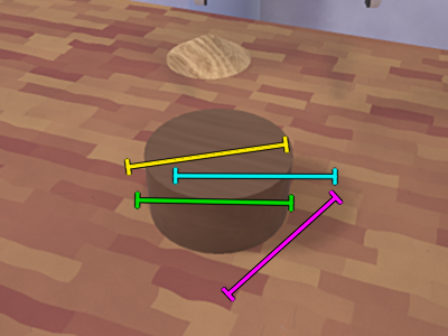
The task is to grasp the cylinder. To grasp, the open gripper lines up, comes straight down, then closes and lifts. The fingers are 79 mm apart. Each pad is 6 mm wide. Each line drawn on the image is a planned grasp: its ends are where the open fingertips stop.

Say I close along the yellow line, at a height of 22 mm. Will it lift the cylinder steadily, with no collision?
Yes
